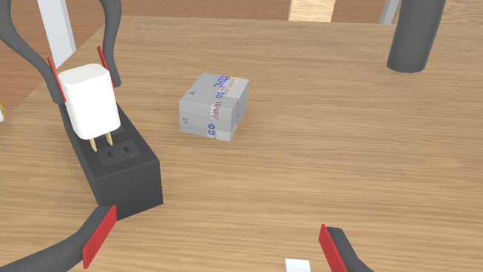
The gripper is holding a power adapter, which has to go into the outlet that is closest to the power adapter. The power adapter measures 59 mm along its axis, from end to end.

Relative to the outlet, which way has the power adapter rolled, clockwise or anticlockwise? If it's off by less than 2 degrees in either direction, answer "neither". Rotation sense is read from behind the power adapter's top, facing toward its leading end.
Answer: anticlockwise
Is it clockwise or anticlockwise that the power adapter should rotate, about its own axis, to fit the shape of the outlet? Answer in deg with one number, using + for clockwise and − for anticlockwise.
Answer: 7.1
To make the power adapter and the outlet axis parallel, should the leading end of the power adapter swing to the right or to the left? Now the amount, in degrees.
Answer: left, 2.2 degrees
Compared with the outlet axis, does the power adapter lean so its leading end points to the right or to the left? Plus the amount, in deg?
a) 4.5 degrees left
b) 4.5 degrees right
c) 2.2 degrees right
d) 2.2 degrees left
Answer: c
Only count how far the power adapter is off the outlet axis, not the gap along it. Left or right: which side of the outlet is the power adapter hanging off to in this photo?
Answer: left
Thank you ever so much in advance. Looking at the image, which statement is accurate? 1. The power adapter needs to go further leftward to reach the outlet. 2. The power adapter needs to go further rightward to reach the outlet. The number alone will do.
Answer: 2
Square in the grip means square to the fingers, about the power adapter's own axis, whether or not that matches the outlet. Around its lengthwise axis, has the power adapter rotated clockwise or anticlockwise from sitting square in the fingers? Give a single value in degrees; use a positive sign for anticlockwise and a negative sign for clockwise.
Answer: 4.2
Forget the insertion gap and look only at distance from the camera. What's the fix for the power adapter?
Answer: Move it toward the camera.
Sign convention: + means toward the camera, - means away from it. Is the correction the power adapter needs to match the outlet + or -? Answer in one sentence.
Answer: The correction is +.
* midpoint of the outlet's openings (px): [118, 151]
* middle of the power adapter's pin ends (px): [102, 146]
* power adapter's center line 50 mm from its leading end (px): [86, 85]
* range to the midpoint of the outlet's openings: 26.2 cm
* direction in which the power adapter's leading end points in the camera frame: [0.03, 0.77, 0.64]
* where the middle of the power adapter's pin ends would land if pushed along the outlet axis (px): [103, 148]
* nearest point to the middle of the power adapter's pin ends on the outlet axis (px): [117, 149]
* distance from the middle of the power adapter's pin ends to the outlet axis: 13 mm
